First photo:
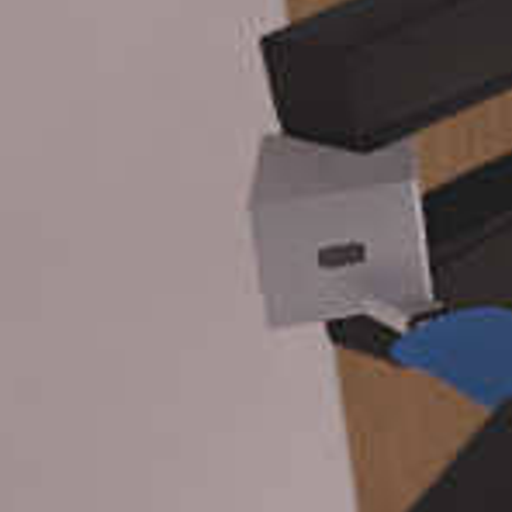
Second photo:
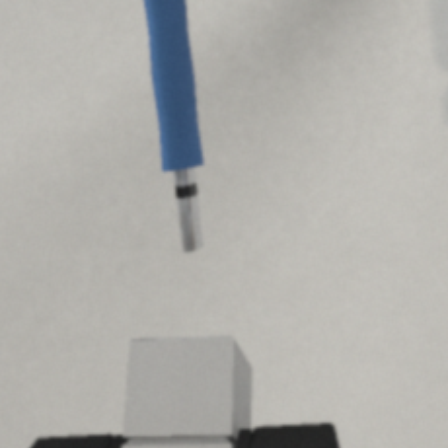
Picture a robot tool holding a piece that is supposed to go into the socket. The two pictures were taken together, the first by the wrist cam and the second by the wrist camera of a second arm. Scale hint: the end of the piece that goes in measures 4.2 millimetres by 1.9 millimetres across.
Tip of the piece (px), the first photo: (383, 299)
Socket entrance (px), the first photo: (342, 256)
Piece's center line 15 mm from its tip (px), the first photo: (485, 350)
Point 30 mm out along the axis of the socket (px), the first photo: (337, 399)
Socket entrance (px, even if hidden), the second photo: (194, 351)
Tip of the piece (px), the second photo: (192, 249)
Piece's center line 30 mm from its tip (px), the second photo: (166, 11)
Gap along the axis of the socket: 12 mm
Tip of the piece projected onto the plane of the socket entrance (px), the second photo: (188, 344)
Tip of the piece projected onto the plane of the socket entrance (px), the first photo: (382, 248)
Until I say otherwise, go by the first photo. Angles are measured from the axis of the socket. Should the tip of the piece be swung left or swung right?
It should be swung right.
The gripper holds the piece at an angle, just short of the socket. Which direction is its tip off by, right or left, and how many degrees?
Left, 31 degrees
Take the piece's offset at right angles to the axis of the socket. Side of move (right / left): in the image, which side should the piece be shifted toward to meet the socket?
Left
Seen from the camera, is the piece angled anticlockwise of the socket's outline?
No
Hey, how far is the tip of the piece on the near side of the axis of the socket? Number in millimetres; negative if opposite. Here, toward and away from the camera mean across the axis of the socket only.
1
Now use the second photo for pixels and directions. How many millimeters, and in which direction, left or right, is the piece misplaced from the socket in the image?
1 mm, left
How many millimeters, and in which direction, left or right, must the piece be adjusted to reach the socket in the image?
1 mm, right
